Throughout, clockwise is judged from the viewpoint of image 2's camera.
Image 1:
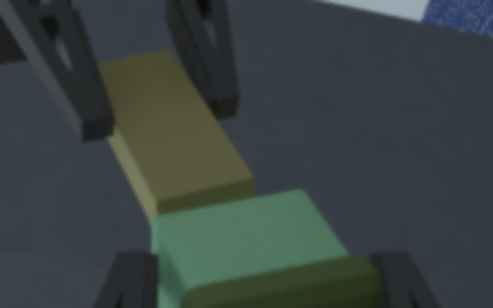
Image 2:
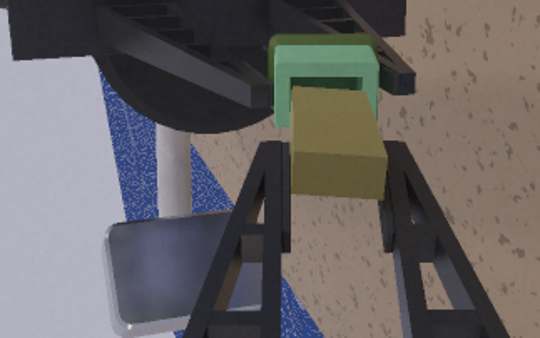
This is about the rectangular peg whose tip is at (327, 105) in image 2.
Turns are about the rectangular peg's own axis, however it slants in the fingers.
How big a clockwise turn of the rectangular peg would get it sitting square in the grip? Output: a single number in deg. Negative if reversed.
-4
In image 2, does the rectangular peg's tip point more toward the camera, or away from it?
Away
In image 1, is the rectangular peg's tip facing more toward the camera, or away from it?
Toward
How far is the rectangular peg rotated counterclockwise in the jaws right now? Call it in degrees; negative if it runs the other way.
-4
